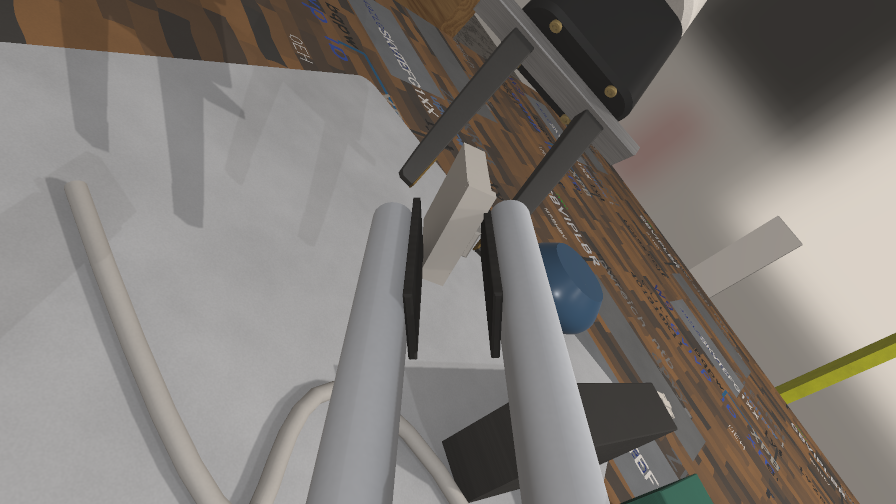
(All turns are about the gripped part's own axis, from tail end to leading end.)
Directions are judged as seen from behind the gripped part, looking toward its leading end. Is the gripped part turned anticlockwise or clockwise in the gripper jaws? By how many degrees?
clockwise, 27 deg
